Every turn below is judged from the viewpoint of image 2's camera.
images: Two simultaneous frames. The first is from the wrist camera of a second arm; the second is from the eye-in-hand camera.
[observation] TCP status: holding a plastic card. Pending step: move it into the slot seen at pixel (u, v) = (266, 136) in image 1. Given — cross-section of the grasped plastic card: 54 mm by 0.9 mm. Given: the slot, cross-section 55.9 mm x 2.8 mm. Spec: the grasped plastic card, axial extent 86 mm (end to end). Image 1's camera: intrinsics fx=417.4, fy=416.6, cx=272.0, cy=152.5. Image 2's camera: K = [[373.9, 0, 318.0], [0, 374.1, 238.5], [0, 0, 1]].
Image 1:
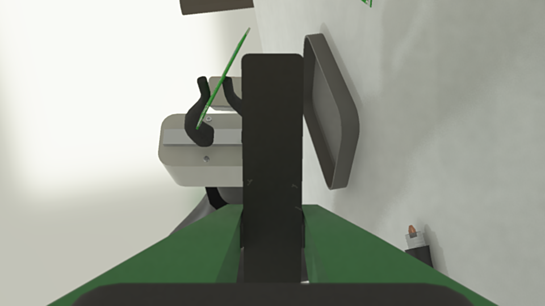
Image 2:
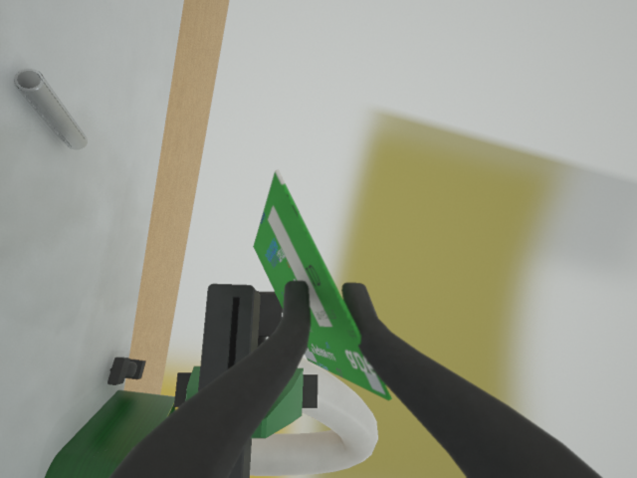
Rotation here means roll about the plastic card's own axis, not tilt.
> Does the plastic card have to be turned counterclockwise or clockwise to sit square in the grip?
Clockwise

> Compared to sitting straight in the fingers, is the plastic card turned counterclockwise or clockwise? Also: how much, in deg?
Counterclockwise, 28.6°
